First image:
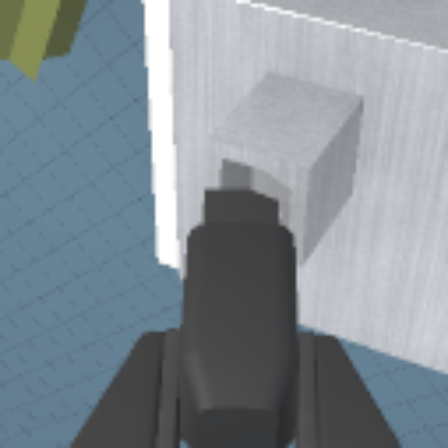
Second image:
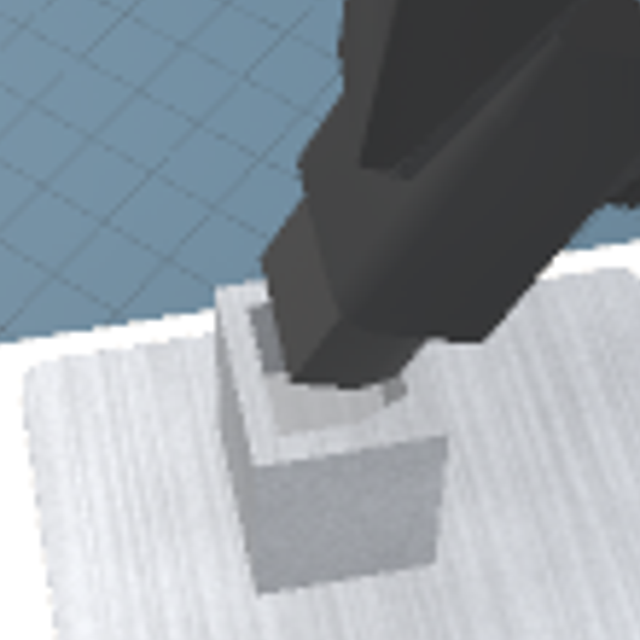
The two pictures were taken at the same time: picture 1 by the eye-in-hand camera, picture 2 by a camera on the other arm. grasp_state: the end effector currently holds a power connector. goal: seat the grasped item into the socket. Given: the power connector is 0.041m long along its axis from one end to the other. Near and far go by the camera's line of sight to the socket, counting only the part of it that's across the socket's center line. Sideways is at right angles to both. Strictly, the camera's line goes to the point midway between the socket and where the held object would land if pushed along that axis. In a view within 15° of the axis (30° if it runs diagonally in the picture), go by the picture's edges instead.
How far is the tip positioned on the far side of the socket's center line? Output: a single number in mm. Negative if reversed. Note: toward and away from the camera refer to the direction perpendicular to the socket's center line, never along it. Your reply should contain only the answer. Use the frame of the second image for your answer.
-0.1
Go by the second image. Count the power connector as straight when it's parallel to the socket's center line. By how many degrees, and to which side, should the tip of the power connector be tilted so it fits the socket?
24.5° to the right
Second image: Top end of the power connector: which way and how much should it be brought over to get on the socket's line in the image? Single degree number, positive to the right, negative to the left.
-24.5°
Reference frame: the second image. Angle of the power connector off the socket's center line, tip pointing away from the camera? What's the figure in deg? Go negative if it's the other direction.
-5.8
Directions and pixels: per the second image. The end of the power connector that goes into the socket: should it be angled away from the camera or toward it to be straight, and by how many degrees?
Away from the camera, 5.8°
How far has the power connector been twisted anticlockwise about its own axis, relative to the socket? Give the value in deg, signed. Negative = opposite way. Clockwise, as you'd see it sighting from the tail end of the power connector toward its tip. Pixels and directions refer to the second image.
0.0
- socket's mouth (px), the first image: (255, 205)
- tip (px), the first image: (241, 222)
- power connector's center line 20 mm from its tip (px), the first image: (239, 318)
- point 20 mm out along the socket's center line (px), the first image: (192, 285)
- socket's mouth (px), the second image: (328, 359)
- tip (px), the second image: (329, 327)
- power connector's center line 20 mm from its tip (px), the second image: (445, 175)
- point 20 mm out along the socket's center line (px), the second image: (334, 211)
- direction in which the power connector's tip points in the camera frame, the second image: [-0.41, 0.66, 0.63]
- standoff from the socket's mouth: 4.7 mm
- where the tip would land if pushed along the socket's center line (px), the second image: (328, 359)
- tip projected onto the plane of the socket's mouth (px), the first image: (255, 205)
